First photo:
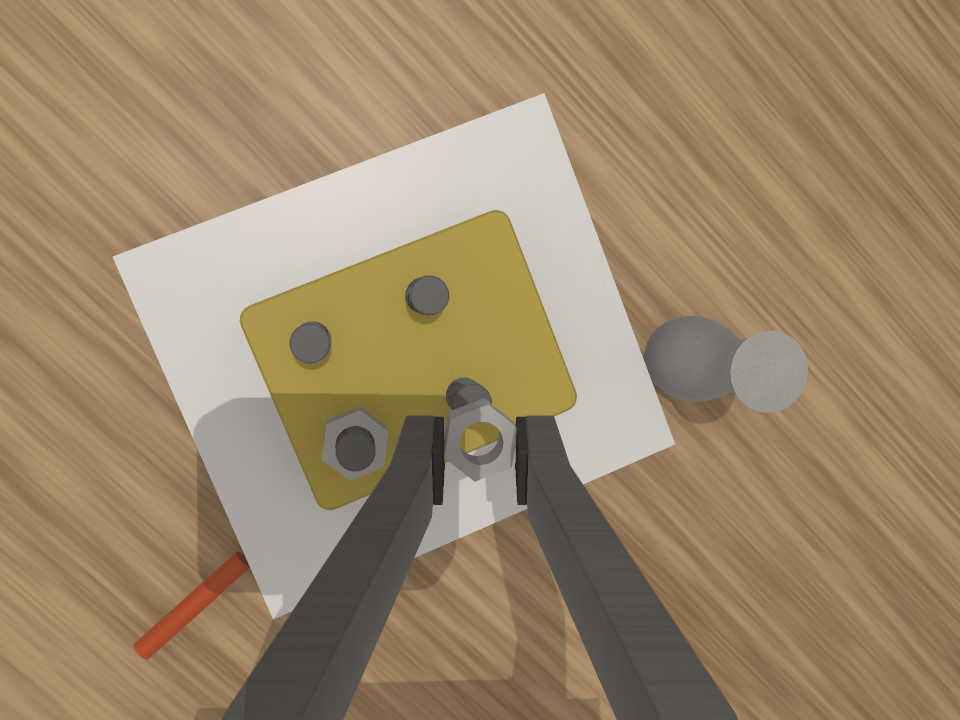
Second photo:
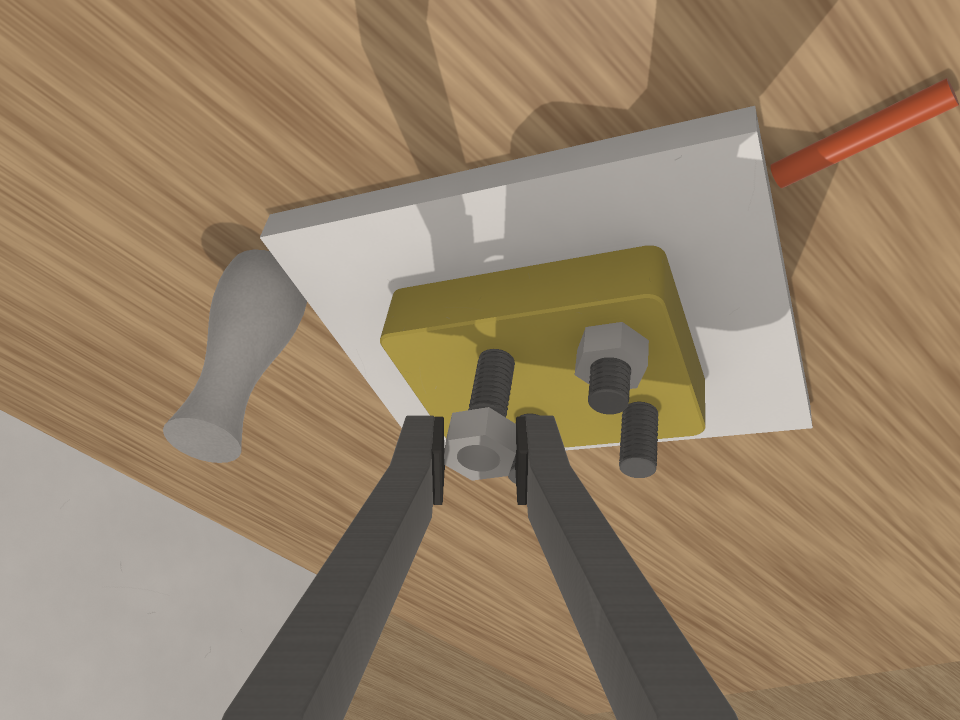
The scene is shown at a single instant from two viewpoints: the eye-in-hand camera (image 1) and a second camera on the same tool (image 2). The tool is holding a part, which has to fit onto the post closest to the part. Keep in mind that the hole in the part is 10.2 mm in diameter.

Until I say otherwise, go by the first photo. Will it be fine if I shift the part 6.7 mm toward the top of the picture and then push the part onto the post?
Not yet. Tilt the part's tail end 2° to the right and 4° toward the top of the picture, pivoting on its leading end. Then make that move, and slide it straight on.
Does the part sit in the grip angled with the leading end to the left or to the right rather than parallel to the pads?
Left
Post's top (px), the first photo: (473, 403)
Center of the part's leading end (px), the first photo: (477, 435)
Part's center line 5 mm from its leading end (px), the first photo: (479, 439)
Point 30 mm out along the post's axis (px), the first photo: (492, 419)
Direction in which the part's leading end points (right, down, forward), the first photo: [-0.11, -0.14, 0.98]
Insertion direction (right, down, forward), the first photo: [-0.15, -0.07, 0.99]
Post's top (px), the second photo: (486, 416)
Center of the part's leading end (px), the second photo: (482, 430)
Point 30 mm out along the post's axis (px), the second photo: (468, 521)
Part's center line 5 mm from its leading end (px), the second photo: (480, 446)
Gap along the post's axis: 8.8 mm
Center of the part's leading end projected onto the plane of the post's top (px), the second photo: (487, 400)
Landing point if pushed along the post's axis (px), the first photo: (472, 429)
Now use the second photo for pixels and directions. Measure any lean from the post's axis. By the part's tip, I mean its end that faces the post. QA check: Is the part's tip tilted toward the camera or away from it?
The tip is tilted 4° away from the camera.
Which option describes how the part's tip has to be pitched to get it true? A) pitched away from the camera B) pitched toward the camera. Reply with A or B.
B
